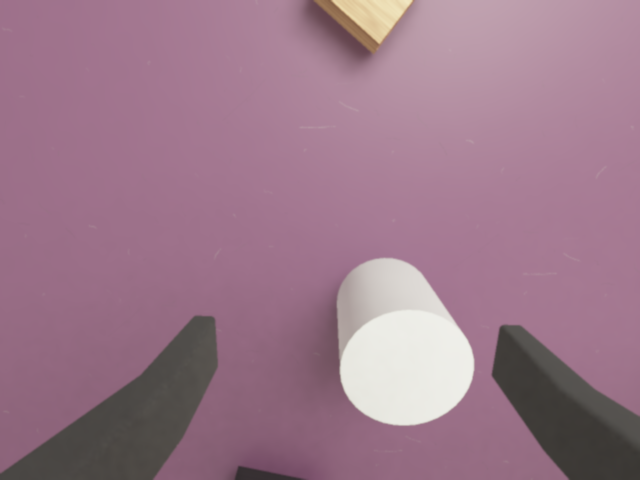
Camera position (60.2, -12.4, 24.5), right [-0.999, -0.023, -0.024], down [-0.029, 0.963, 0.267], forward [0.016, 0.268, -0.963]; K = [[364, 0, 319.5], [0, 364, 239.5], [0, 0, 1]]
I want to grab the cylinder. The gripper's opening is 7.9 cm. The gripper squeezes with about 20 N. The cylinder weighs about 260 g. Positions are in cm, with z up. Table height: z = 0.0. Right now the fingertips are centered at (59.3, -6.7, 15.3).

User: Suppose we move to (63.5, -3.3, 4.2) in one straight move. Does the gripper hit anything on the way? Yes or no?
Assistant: Yes

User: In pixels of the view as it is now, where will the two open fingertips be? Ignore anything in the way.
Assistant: (204, 291) and (334, 295)

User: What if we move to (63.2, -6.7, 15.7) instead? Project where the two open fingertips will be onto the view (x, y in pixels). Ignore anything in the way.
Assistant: (71, 346) and (356, 354)

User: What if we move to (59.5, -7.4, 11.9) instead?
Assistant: (237, 278) and (451, 284)
